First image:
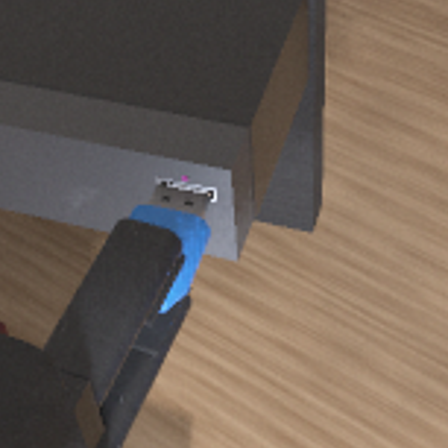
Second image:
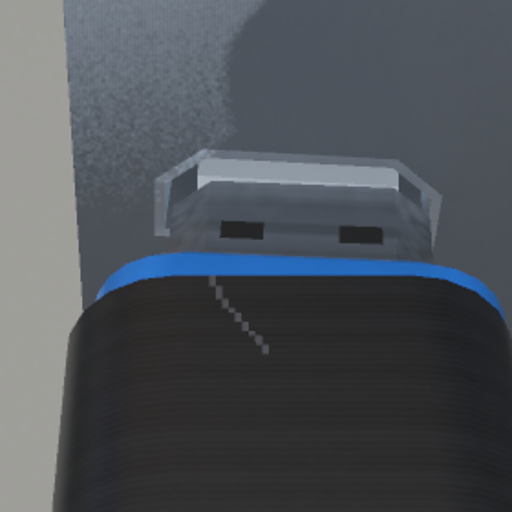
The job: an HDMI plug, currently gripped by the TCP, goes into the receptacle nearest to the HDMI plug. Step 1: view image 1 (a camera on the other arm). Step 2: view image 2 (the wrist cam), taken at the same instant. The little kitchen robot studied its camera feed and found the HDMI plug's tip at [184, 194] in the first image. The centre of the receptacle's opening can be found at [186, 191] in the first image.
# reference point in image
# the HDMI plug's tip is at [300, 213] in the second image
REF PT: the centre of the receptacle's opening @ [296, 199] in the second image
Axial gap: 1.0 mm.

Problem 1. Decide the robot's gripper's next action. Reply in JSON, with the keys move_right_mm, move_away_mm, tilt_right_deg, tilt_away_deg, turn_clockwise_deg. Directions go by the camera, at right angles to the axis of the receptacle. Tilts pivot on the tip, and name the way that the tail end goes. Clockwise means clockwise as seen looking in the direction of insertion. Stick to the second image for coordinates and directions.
{"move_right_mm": -0.3, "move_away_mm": -0.1, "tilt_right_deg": 0, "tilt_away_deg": 0, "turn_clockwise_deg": 1}
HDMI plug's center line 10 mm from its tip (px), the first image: [171, 224]
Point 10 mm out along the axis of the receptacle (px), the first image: [173, 221]
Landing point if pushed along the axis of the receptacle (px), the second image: [301, 201]
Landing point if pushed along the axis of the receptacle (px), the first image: [185, 191]
